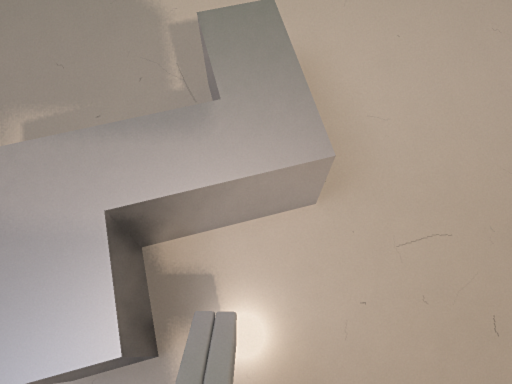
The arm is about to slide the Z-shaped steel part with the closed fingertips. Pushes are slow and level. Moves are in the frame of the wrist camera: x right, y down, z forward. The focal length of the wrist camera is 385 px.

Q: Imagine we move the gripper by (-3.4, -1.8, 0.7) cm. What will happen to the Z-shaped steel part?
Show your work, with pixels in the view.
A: The push goes from (215, 327) to (98, 255).
In the view, it goes mostly left.
The center of mass is at (178, 179). Projected to the push's height, it's at (181, 185).
The push's line passes below the center of mass.
Pushing left, below the center of mass, turns it clockwise.
Answer: It slides, and turns clockwise by about 20° (seen from above).
